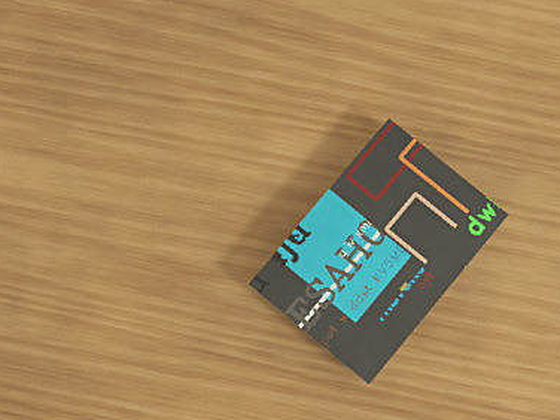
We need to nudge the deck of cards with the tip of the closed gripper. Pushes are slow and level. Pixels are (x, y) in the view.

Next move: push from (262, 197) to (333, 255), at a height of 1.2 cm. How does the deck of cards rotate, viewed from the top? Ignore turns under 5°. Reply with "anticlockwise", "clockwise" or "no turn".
anticlockwise
